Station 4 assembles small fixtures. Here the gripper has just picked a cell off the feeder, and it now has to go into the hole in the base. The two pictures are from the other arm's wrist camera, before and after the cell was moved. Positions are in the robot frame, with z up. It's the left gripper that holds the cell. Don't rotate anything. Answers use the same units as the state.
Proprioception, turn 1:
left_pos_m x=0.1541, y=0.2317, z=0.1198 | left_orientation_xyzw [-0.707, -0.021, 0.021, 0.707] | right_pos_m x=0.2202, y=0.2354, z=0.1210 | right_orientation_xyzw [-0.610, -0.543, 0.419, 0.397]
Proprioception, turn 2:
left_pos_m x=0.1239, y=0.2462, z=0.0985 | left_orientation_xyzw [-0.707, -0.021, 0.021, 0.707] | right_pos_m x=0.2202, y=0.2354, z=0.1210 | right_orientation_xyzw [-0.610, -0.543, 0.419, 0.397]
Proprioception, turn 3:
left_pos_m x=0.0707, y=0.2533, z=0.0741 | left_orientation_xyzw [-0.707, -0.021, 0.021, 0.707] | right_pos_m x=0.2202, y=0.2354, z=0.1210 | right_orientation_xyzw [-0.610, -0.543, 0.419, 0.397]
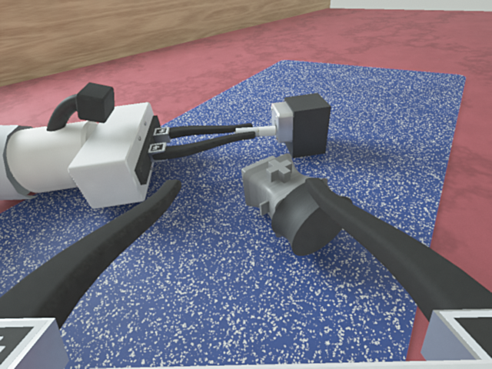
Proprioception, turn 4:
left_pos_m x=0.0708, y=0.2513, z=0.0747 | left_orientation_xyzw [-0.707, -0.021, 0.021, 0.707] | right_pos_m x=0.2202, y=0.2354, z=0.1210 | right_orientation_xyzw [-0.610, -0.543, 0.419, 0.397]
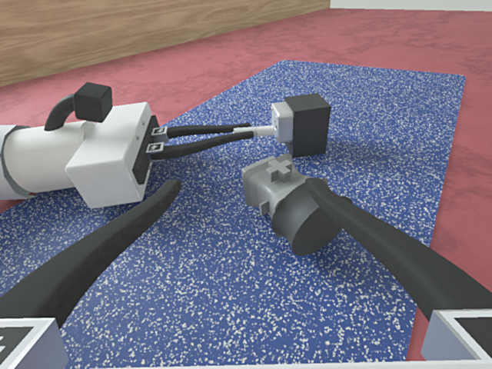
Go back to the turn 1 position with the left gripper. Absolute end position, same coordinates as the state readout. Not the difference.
x=0.1541, y=0.2317, z=0.1198
